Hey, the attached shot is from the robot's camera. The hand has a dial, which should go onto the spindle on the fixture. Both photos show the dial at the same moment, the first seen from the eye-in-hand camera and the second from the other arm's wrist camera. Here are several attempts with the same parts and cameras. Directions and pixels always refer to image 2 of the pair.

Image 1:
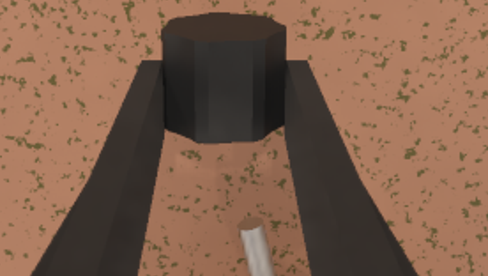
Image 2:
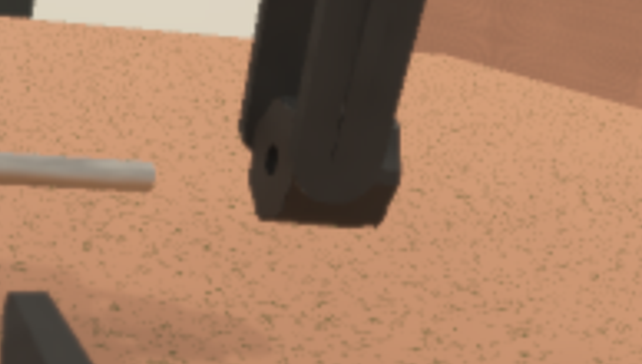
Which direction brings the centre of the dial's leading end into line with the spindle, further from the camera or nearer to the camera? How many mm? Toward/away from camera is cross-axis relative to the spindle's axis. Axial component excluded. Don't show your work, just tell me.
Further, 1 mm

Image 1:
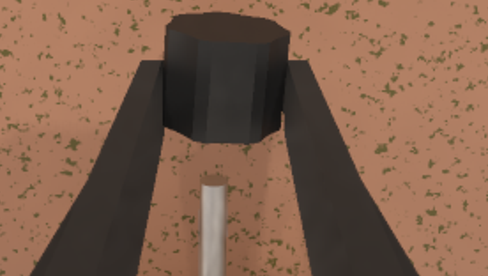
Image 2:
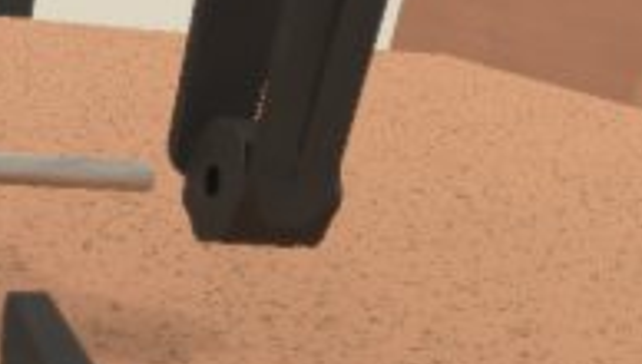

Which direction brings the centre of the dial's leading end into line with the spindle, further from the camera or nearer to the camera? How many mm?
Further, 1 mm

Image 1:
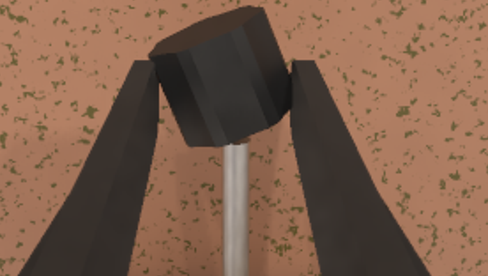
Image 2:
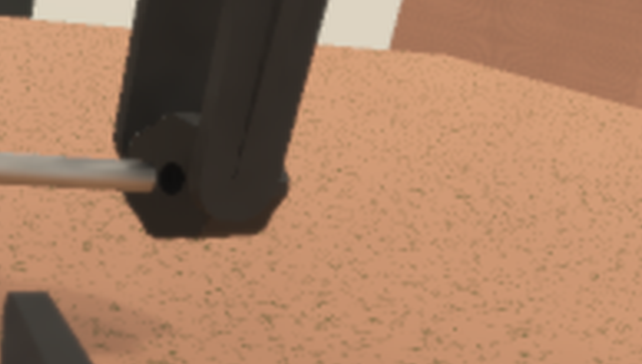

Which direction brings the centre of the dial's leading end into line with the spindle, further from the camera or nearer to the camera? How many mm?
Further, 1 mm
